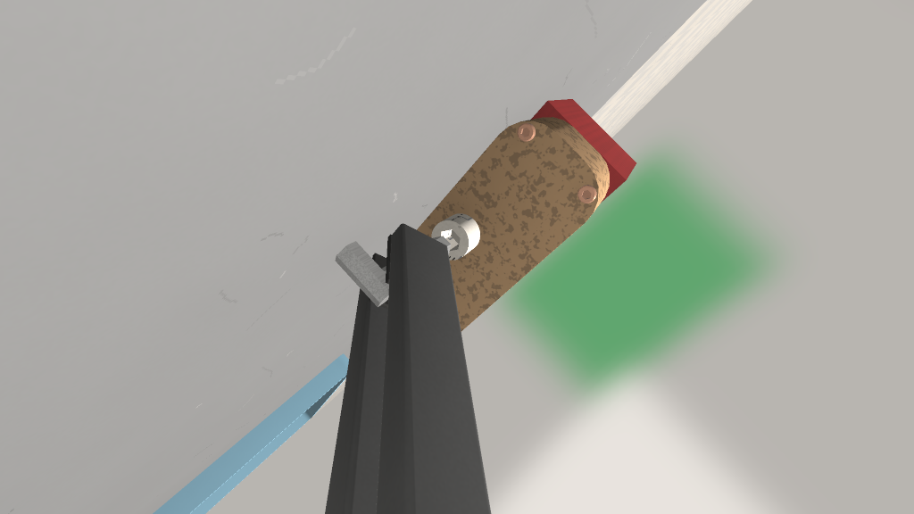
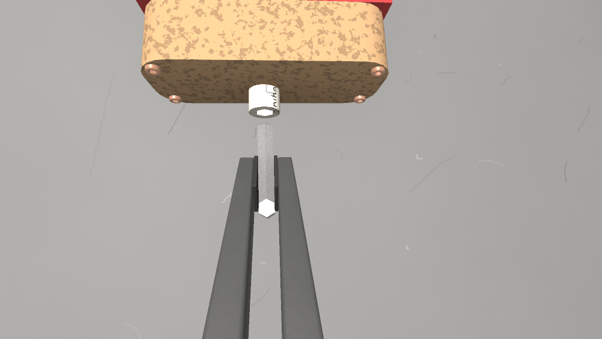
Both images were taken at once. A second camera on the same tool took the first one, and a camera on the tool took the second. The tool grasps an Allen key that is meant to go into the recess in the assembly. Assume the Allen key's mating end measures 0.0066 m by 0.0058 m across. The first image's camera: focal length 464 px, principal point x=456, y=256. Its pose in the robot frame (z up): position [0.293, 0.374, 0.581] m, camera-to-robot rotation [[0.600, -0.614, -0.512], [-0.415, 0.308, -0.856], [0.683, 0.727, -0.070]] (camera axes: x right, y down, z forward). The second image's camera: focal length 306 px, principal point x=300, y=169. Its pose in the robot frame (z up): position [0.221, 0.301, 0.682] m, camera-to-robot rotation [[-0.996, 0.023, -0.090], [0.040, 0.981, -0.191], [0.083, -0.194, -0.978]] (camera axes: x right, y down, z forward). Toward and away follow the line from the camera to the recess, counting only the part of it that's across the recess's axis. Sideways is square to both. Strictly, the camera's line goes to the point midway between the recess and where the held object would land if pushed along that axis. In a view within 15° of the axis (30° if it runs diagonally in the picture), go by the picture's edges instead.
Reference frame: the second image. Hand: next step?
It's lined up and straight, so push it straight in.
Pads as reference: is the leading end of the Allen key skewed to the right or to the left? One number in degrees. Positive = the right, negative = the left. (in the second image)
-0.7
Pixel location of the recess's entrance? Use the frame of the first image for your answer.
x=449, y=240
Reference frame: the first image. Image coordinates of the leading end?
x=441, y=245
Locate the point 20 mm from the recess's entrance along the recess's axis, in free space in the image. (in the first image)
x=417, y=261
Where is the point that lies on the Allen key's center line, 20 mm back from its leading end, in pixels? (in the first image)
x=406, y=268
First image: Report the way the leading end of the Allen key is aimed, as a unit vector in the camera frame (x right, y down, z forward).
[0.42, -0.31, 0.85]
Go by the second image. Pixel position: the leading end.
x=264, y=125
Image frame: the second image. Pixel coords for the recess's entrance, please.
x=264, y=112
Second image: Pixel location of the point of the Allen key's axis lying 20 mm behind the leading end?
x=266, y=175
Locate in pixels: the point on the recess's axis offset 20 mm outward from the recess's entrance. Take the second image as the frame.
x=265, y=162
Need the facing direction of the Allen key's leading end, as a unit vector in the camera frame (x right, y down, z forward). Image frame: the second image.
[-0.04, -0.98, 0.19]
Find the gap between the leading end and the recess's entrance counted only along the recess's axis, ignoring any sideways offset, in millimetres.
5.4
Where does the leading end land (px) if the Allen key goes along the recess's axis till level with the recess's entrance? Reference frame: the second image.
x=264, y=112
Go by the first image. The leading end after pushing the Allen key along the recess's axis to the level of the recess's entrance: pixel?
x=449, y=240
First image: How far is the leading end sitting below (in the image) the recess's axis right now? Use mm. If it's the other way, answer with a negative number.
0.0
